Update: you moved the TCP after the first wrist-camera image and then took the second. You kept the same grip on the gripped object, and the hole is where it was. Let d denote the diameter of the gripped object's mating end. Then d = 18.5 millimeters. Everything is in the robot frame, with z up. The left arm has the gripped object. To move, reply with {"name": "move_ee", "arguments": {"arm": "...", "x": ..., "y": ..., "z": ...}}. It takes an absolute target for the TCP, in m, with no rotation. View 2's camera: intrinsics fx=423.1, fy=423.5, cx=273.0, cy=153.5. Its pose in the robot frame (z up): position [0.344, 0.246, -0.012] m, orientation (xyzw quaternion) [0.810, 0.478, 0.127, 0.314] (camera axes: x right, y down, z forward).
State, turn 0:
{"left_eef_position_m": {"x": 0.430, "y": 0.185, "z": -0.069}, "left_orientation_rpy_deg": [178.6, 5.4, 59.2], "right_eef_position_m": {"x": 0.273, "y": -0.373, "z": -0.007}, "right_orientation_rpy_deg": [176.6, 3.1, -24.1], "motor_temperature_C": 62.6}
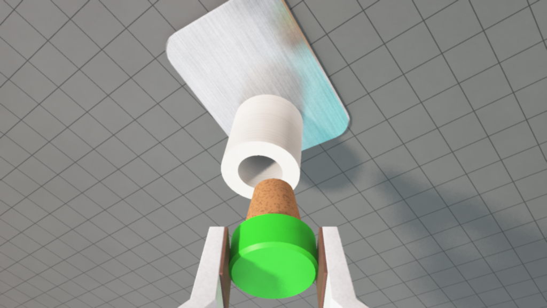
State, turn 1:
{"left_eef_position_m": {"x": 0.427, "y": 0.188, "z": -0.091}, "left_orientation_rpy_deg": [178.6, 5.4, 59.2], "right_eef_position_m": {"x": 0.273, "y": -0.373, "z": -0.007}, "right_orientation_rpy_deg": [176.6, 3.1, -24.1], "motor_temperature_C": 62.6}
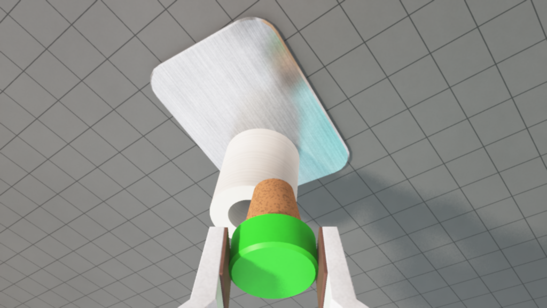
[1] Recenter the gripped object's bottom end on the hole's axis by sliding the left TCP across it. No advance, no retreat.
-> {"name": "move_ee", "arguments": {"arm": "left", "x": 0.438, "y": 0.172, "z": -0.091}}
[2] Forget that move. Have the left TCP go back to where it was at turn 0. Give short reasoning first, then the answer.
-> Now at {"x": 0.427, "y": 0.188, "z": -0.091}
Move by {"x": 0.003, "y": -0.003, "z": 0.022}
x: 0.427 + 0.003 = 0.430
y: 0.188 - 0.003 = 0.185
z: -0.091 + 0.022 = -0.069
Answer: {"name": "move_ee", "arguments": {"arm": "left", "x": 0.430, "y": 0.185, "z": -0.069}}
